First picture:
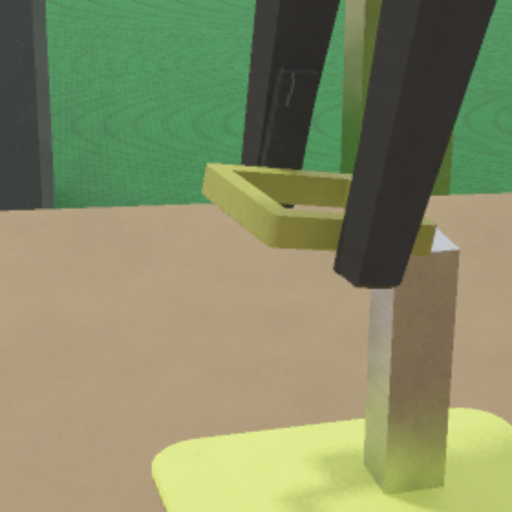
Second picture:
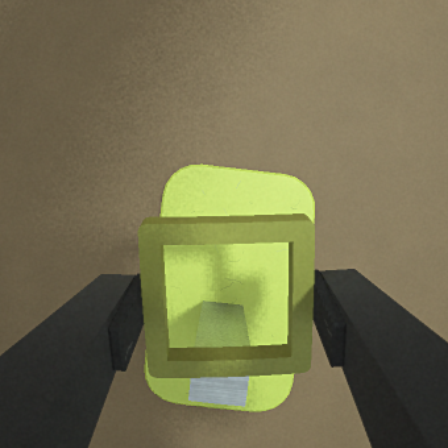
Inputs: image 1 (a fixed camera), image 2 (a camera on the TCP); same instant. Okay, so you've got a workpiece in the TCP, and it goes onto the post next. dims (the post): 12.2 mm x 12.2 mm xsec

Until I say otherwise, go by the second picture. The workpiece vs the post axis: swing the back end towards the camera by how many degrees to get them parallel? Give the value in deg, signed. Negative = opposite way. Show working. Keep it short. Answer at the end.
If it were straight, the workpiece would be seen about 11° from end-on
It's seen about 23° from end-on
Its back end leans 23 - 11 = 12° away from the camera, so its leading end points towards the camera
Answer: 12
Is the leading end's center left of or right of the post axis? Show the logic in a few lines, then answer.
Leading end at (227, 293), post at (219, 378)
Gap along the axis ≈ 5.3 mm
Pushed straight on, it lands at (227, 288)
Its miss has a component of 7.6 px right
Scale that way ≈ 4.83 px/mm
Offset = 7.6 / 4.83 = 1.6 mm
Answer: right
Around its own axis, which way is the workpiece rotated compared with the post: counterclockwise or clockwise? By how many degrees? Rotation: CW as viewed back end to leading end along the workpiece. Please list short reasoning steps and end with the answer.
Across its leading end, its midline runs from (146, 294) to (308, 289)
Matched to the post, that would run from (146, 284) to (307, 300)
So it's rolled about 8° counterclockwise
Answer: counterclockwise, 8 deg
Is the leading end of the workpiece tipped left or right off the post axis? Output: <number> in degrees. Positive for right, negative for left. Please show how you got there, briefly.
Leading end at (227, 293)
10 mm back along its center line: (229, 314)
If it were straight, that would be at (227, 304)
The difference has a component of 1.4 px right
At about 5.68 px/mm, that's 1.4 / 5.68 = 0.2 mm
Its back end leans asin(0.2 / 10) = 1° that way, so its leading end points left
Answer: -1
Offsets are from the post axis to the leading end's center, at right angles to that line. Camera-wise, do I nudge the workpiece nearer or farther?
farther
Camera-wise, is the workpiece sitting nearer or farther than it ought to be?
nearer
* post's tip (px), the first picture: (415, 240)
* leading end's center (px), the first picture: (312, 223)
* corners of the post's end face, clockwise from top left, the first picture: (372, 231), (434, 226), (459, 249), (395, 255)
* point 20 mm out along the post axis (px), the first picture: (421, 135)
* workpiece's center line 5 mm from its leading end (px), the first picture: (318, 196)
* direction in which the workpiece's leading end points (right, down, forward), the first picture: [-0.17, 0.94, 0.29]
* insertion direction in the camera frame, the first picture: [0.00, 0.92, 0.38]
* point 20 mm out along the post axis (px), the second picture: (219, 417)
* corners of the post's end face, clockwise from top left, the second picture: (193, 348), (252, 354), (245, 406), (188, 400)
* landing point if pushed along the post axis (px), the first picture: (312, 251)
